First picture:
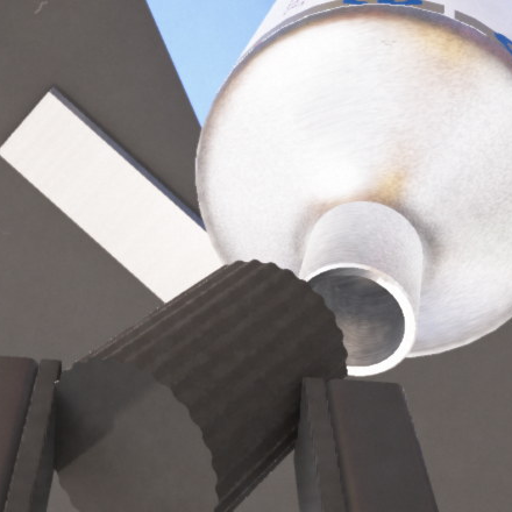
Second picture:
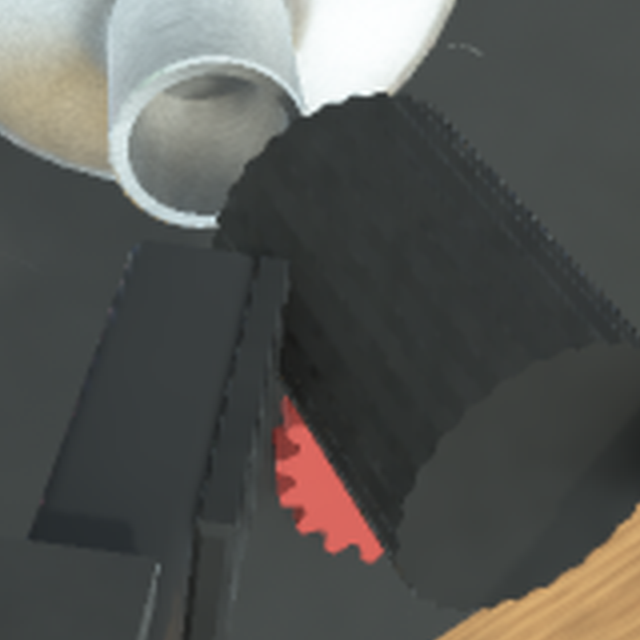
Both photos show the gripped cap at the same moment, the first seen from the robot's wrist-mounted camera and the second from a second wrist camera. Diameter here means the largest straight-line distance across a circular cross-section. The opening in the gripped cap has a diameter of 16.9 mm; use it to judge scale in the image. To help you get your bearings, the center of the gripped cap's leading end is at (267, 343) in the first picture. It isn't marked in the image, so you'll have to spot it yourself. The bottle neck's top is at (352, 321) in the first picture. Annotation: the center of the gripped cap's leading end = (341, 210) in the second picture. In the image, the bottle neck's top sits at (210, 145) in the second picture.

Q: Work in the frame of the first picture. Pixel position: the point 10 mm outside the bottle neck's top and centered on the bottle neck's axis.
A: (344, 365)
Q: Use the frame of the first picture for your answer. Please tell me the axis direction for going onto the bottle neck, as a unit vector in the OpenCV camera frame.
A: [0.26, -0.29, 0.92]
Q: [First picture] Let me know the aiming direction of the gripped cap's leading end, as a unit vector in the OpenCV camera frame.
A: [0.56, -0.19, 0.81]
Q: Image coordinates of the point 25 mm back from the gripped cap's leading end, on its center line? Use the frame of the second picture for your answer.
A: (512, 438)
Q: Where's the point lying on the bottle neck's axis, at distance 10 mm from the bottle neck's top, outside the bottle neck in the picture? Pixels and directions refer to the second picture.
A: (218, 219)
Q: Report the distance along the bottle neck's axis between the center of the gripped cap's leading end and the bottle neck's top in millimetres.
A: 9 mm
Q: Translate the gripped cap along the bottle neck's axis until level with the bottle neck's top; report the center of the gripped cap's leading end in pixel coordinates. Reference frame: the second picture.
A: (327, 148)
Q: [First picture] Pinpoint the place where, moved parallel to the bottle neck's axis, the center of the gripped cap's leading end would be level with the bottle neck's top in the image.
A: (278, 307)
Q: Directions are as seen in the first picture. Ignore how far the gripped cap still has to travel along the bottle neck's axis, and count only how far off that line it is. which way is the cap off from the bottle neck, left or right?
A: left
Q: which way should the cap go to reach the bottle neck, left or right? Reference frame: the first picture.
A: right
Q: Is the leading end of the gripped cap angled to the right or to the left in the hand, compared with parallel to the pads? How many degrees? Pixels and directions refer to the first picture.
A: Right, 32°
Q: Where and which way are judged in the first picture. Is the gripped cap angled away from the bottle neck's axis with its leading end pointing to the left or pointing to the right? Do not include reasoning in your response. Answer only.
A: Right
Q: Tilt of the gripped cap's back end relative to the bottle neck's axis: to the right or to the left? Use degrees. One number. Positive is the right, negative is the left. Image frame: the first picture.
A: -20
